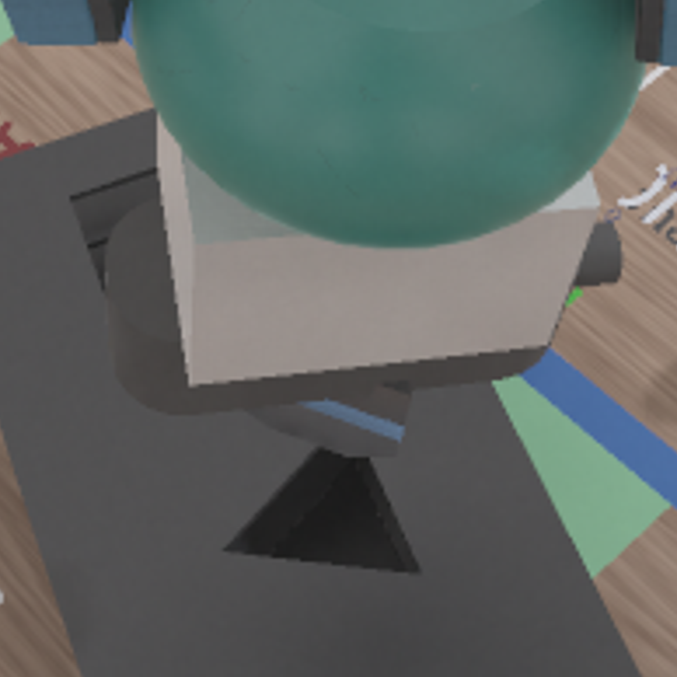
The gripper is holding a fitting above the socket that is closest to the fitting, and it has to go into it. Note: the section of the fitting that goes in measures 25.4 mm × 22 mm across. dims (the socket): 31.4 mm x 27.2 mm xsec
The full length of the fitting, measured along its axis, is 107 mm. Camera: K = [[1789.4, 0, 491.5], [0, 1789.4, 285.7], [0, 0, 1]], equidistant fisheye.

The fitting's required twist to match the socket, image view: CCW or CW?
CCW
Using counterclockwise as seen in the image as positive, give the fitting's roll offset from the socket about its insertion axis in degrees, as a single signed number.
-11
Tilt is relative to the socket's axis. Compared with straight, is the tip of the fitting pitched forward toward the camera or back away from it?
The tip is pitched back away from the camera.
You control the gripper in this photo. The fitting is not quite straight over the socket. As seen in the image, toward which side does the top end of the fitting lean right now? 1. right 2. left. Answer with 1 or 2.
1
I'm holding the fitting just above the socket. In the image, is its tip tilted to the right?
No
